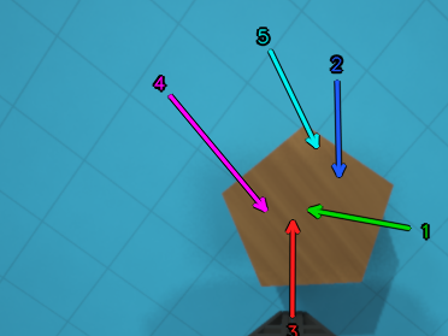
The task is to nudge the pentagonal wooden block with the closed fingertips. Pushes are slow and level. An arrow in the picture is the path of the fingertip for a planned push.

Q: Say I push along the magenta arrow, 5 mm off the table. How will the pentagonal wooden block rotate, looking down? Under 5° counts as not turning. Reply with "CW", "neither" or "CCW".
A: CCW
